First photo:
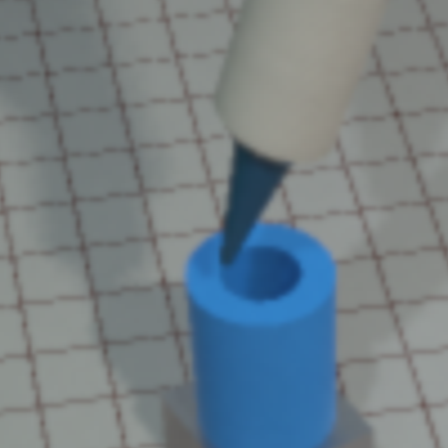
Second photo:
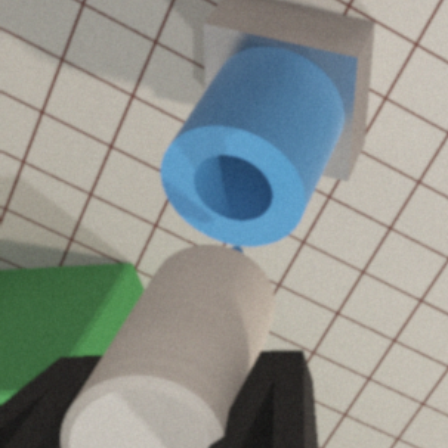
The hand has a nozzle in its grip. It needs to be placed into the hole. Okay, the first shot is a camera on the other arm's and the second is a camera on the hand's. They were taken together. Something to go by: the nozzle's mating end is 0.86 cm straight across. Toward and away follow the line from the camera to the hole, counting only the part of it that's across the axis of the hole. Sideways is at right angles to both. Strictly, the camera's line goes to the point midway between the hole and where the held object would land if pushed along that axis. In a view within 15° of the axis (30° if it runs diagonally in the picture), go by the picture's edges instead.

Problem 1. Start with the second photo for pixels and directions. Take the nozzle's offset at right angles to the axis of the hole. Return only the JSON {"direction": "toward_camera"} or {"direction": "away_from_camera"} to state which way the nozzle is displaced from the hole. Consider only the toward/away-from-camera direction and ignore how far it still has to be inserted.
{"direction": "away_from_camera"}
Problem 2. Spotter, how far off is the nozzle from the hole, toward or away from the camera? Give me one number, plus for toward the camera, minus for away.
-5 mm
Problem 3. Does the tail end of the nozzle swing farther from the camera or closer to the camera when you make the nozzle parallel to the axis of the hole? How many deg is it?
Farther, 20.1 degrees
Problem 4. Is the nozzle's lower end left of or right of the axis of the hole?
Right
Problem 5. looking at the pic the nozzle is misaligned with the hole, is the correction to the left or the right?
to the left
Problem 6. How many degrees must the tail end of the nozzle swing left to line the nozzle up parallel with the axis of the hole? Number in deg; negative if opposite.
0.3
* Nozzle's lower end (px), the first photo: x=225, y=262
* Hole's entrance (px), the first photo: x=260, y=273
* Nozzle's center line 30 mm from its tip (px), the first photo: x=301, y=41
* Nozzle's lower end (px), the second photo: x=236, y=251
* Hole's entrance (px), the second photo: x=233, y=188
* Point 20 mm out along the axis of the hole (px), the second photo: x=186, y=271
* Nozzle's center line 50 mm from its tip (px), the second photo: x=166, y=399
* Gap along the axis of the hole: 6 mm
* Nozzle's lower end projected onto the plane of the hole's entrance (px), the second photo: x=248, y=228
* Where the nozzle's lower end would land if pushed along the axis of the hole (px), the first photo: x=227, y=300
